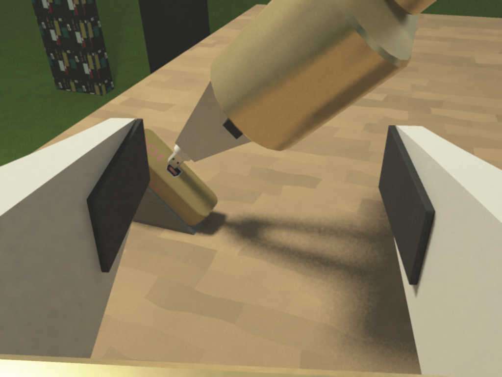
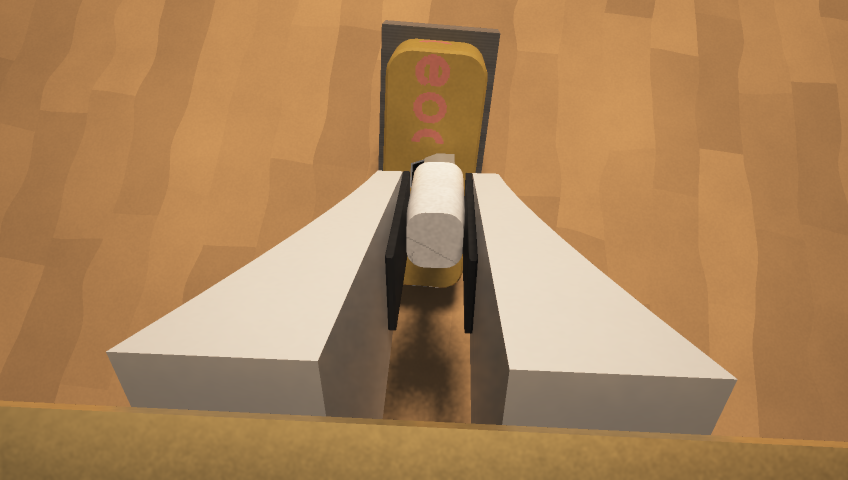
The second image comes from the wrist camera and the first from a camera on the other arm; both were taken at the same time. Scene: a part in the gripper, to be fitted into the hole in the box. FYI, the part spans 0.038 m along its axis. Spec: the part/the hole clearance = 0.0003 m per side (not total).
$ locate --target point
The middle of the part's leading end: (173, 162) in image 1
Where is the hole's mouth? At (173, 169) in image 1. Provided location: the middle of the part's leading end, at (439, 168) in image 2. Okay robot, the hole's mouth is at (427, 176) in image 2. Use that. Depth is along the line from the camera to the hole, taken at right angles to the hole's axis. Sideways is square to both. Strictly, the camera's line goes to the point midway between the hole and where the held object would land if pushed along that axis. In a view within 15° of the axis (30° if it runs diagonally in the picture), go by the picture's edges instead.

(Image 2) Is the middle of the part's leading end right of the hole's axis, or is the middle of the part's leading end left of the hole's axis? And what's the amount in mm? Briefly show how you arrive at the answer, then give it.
Leading end at (439, 168), hole at (427, 176)
Gap along the axis ≈ 1.7 mm
Pushed straight in, it lands at (439, 166)
Its miss has a component of 11.0 px right
Scale that way ≈ 3.94 px/mm
Offset = 11.0 / 3.94 = 2.8 mm
Answer: right, 2.8 mm
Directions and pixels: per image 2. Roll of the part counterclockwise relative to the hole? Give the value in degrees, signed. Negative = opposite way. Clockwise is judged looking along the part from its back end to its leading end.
+4
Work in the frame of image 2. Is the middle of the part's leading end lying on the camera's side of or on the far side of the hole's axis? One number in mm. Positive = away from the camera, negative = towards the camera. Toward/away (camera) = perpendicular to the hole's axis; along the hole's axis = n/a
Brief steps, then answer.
Image 2: leading end at (439, 168), hole at (427, 176)
Image 1: leading end at (173, 162), hole at (173, 169)
Let g be the gap along the axis, d the offset away from image 2's camera, and s the offset to the right in image 2
s ≈ 2.8 mm
In image 2 it looks -2.3 mm out along the axis: 0.39 g + 0.92 d - 0.03 s = -2.3
In image 1 it looks 3.1 mm out along the axis: 0.72 g + 0.03 d + 0.7 s = 3.1
Solving: g = 1.7 mm, d = -3.1 mm
Answer: -3.1
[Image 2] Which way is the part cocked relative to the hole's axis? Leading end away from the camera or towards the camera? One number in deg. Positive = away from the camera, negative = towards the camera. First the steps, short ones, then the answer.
Leading end at (439, 168)
30 mm back along its center line: (435, 221)
If it were straight, that would be at (435, 226)
The difference has a component of 4.5 px towards the camera
At about 4.48 px/mm, that's 4.5 / 4.48 = 1.0 mm
Its back end leans asin(1.0 / 30) = 2° that way, so its leading end points away from the camera
Answer: +2
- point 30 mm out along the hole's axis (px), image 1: (201, 144)
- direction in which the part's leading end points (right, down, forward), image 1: [-0.61, 0.48, 0.63]
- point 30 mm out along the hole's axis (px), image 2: (420, 234)
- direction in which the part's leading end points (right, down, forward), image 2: [0.05, -0.47, 0.88]
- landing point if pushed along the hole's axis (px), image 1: (172, 164)
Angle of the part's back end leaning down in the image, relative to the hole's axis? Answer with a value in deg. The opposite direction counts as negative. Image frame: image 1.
-2
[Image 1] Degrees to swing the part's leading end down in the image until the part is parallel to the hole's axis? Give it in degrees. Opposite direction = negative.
-2
